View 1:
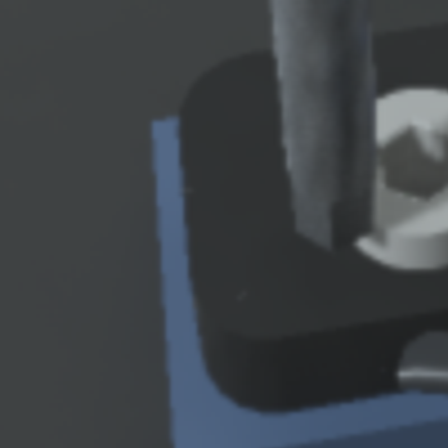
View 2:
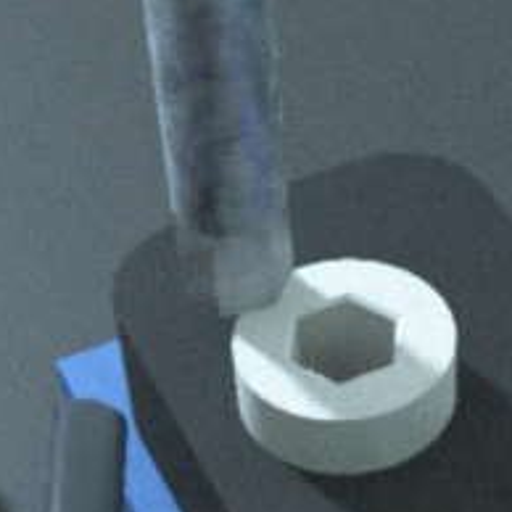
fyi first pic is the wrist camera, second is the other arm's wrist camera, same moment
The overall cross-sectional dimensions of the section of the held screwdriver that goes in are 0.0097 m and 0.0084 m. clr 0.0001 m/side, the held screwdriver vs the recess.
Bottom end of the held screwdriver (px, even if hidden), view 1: (337, 215)
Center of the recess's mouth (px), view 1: (419, 160)
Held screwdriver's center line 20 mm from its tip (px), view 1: (328, 106)
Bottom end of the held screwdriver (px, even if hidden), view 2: (238, 283)
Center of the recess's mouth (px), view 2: (343, 337)
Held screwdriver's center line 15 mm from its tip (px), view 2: (224, 150)
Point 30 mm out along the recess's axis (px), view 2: (326, 51)
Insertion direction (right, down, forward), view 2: [0.09, 0.66, 0.75]
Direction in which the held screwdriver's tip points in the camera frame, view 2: [0.09, 0.66, 0.75]
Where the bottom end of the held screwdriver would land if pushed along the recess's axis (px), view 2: (239, 284)
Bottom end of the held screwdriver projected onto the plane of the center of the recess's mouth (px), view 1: (337, 215)
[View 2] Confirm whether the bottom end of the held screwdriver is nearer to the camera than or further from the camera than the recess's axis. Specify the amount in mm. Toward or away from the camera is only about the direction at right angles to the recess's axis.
7.4 mm further
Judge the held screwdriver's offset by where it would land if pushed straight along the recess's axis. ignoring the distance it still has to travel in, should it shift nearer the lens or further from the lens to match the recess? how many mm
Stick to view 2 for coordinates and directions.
nearer the lens, 7.4 mm
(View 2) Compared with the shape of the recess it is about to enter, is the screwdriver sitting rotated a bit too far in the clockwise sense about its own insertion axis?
Yes
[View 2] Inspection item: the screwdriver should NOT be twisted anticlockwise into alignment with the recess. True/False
False
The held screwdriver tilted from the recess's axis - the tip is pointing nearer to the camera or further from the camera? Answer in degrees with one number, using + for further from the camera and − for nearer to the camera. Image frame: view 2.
0
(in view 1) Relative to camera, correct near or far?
Far
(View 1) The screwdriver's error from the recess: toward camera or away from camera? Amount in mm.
Toward camera, 6.1 mm.
